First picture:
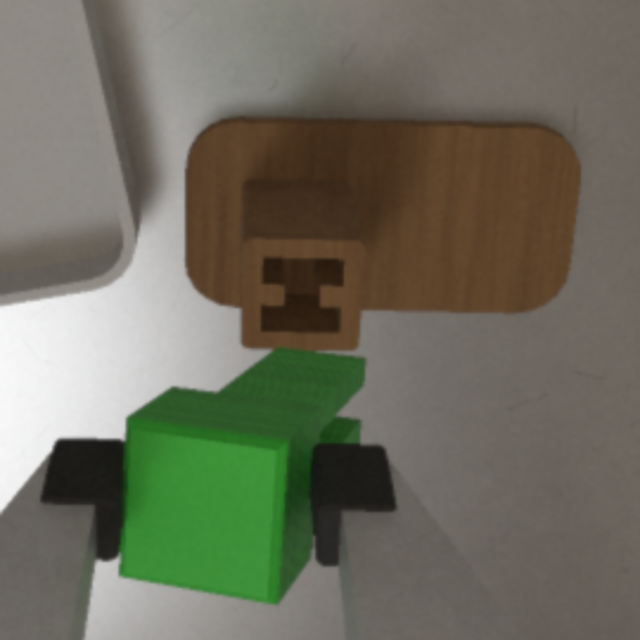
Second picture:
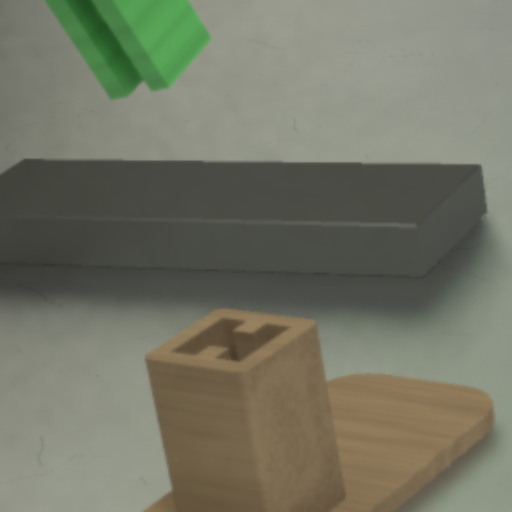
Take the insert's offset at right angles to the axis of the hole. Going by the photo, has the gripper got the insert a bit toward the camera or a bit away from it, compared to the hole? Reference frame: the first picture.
A bit toward the camera, 4.0 mm.
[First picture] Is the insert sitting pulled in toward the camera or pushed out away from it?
Pulled in toward the camera, 4.0 mm.
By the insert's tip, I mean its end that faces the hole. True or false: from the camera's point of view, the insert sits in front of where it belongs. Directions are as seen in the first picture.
True
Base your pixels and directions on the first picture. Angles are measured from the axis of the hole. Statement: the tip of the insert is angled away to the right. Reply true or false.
true
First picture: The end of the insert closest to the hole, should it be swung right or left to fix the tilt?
It should be swung left.
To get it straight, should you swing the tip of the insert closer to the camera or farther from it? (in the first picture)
closer
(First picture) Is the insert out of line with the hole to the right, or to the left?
right
